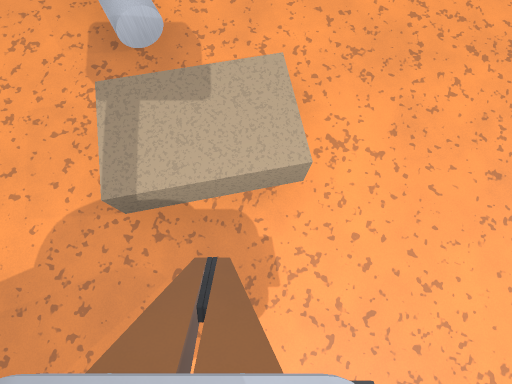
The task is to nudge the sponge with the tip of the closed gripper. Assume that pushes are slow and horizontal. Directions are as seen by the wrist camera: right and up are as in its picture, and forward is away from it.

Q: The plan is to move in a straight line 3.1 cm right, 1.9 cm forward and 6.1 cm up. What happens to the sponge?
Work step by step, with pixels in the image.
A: The push goes from (213, 263) to (274, 145).
In the image, it goes mostly up.
The center of mass is at (203, 133). Projected to the push's height, it's at (201, 127).
The push's line passes right of the center of mass.
Pushing up, right of the center of mass, turns it counterclockwise.
Answer: It slides, and turns counterclockwise by about 20° (seen from above).

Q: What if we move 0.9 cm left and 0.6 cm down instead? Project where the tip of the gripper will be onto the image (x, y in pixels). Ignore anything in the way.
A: (194, 275)

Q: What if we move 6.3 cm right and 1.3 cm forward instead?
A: (334, 258)

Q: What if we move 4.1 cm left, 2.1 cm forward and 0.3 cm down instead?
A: (145, 259)

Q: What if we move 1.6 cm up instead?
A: (213, 230)
